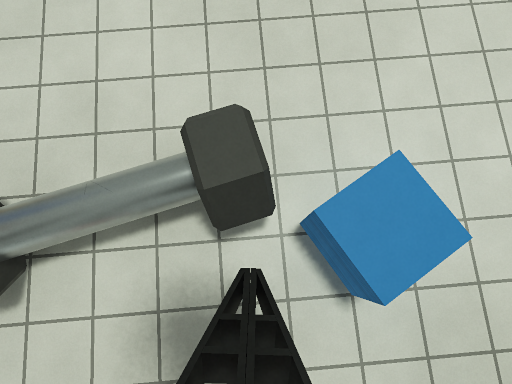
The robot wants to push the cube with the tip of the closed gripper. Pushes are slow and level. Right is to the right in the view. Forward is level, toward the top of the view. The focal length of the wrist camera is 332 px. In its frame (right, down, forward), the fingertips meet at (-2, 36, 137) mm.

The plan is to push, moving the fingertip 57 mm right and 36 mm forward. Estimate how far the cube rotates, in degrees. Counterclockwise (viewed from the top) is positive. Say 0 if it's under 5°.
-25
